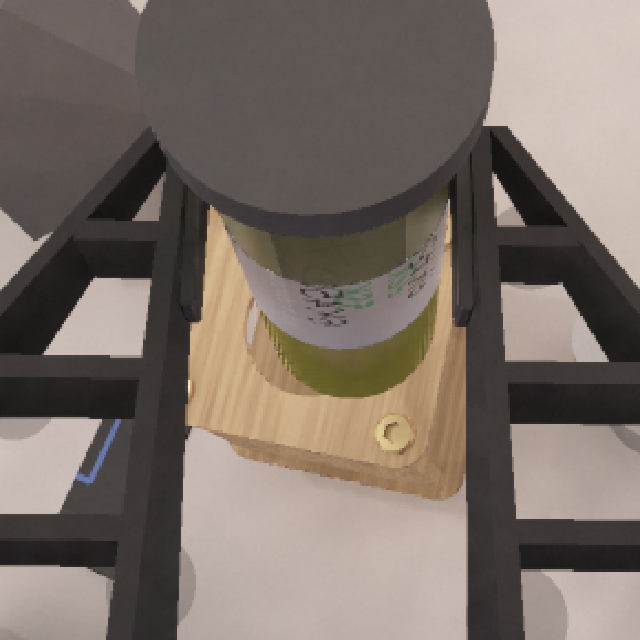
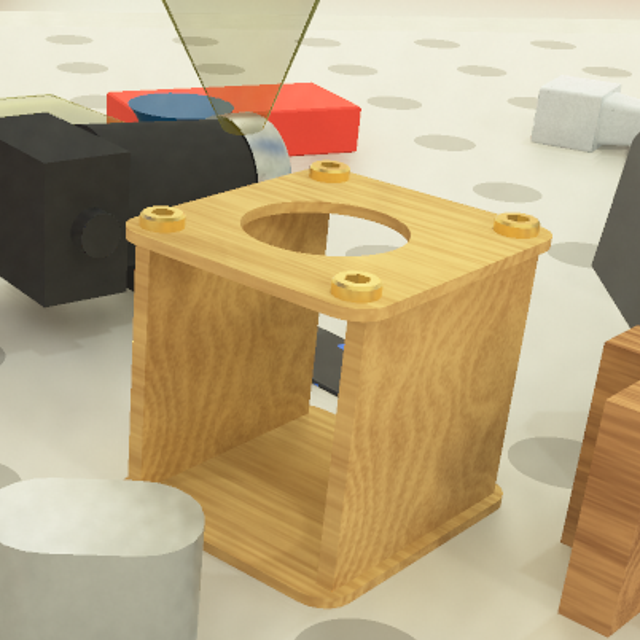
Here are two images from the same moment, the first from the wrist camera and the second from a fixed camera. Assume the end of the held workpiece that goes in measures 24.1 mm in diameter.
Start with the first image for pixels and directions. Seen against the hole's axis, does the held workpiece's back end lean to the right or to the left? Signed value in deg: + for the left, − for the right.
-10

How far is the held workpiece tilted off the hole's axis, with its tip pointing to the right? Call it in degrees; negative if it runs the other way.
-10

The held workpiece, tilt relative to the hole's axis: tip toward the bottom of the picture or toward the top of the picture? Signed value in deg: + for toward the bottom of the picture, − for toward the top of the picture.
0

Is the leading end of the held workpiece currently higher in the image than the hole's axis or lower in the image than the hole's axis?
Lower

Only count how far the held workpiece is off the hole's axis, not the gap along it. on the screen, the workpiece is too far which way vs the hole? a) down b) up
a

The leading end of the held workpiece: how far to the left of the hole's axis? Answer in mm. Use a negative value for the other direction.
-11.5

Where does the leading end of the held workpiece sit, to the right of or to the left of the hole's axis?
Right
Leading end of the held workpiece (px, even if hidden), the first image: (357, 351)
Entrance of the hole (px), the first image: (313, 323)
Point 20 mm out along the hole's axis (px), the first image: (283, 292)
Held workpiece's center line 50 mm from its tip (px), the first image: (343, 252)
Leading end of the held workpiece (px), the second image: (243, 126)
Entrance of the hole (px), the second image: (325, 227)
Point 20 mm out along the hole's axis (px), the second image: (339, 94)
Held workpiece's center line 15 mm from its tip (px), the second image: (242, 21)
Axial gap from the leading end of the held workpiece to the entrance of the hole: 16.0 mm
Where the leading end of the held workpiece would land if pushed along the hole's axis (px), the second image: (235, 234)
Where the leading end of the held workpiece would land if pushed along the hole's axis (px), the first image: (376, 372)
